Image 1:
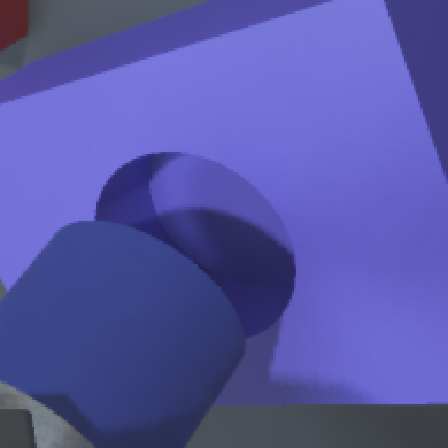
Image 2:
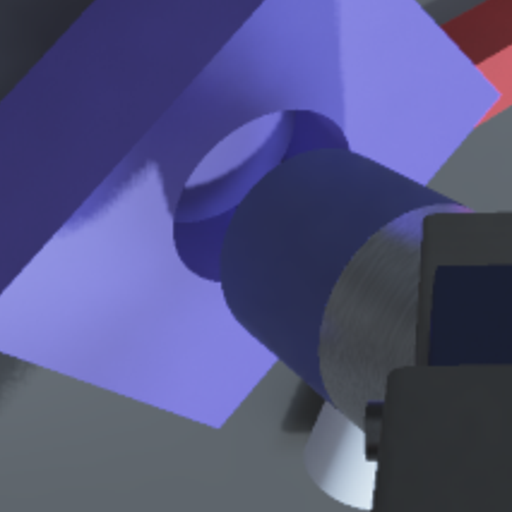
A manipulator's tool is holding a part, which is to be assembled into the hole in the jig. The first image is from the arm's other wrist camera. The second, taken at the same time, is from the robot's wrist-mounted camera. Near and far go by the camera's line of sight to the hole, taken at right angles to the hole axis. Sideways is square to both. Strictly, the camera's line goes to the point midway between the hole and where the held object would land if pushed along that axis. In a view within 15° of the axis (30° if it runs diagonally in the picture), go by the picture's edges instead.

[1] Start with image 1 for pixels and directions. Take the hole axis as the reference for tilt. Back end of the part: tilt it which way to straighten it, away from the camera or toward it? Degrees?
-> Toward the camera, 15°

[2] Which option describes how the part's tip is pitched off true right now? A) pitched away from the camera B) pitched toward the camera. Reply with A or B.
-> B

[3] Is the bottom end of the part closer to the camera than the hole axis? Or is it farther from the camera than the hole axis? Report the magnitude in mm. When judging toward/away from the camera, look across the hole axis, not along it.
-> farther, 0.3 mm

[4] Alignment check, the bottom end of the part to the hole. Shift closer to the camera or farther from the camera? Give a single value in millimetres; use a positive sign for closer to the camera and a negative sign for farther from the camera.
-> 0.3
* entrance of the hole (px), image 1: (189, 250)
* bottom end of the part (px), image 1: (143, 299)
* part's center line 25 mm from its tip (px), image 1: (52, 423)
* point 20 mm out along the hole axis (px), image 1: (127, 313)
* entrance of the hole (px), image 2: (267, 198)
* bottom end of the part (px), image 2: (314, 246)
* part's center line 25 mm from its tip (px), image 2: (400, 303)
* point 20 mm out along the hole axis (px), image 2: (331, 264)
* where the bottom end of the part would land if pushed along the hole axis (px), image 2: (266, 196)
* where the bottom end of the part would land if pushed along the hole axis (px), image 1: (189, 252)
